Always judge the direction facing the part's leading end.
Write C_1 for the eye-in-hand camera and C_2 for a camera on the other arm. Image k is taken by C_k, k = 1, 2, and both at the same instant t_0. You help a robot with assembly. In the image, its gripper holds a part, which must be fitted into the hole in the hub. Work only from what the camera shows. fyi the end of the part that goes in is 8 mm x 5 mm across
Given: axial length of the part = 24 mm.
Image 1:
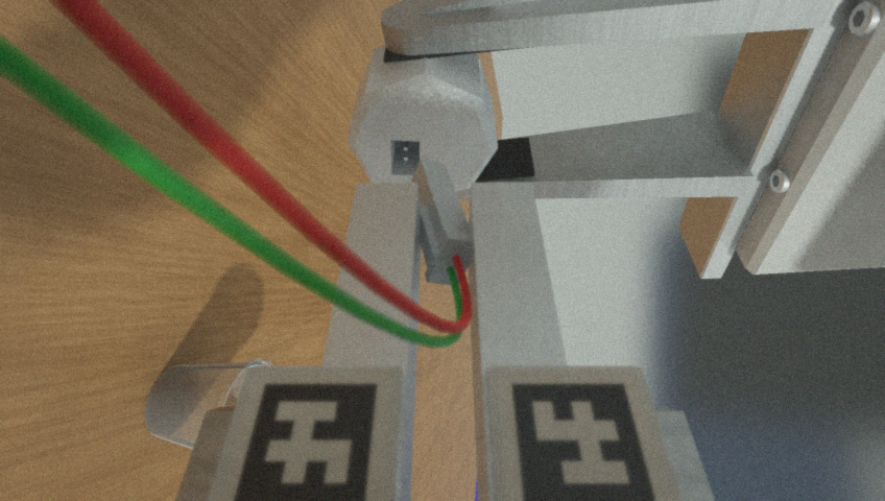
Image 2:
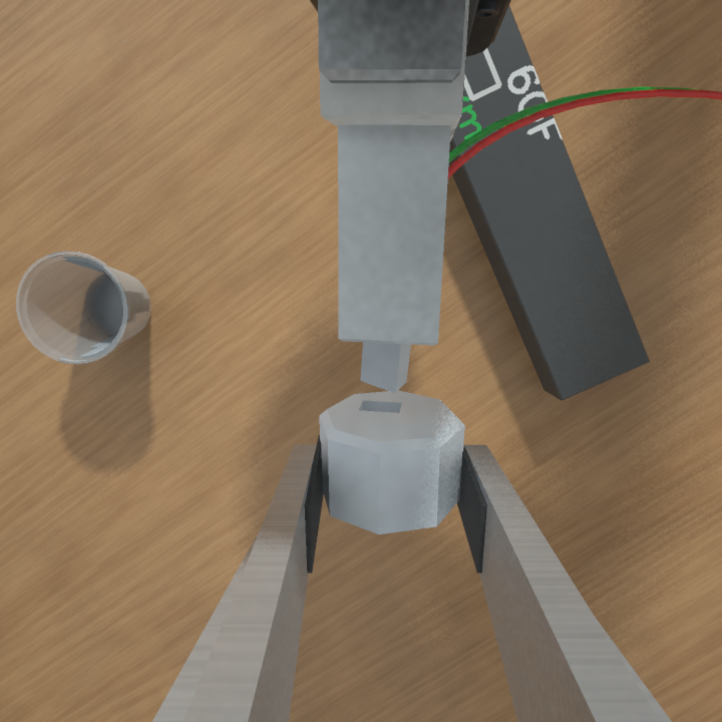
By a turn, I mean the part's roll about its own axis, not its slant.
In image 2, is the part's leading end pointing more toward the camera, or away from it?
Away
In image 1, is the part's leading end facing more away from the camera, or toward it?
Away
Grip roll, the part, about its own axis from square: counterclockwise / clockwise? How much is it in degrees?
Counterclockwise, 21°
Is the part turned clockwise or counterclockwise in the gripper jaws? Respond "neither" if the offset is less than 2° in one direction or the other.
Counterclockwise
